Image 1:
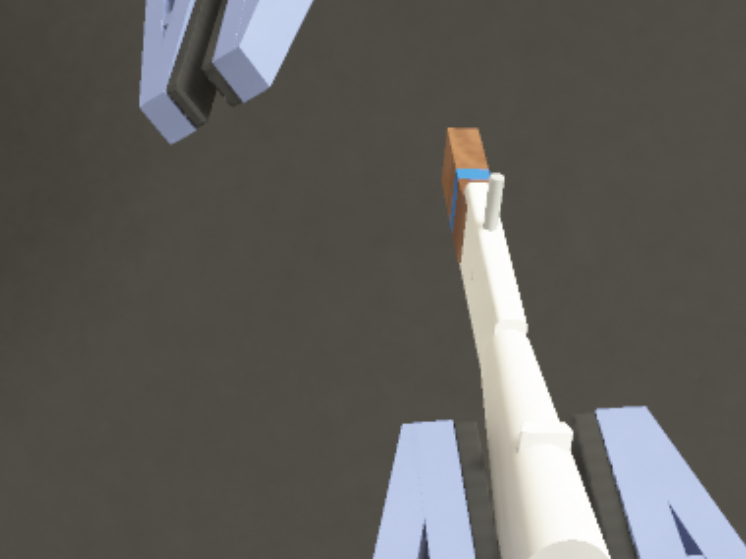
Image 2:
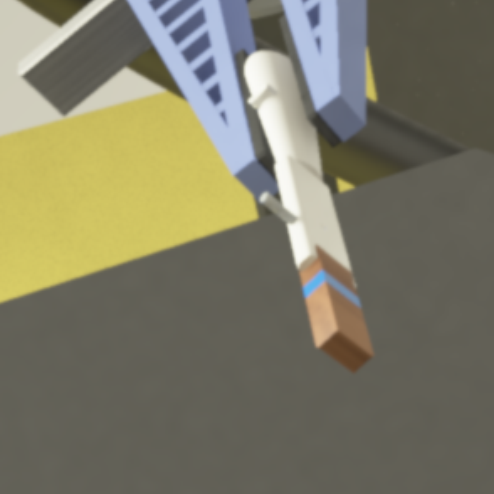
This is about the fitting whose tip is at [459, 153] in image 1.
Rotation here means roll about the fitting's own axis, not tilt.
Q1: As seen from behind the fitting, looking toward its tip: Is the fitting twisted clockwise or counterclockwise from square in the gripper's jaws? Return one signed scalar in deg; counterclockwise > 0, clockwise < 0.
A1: -7
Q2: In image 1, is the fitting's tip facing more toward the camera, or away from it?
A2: Away
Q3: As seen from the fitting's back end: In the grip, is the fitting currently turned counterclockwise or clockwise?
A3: Clockwise
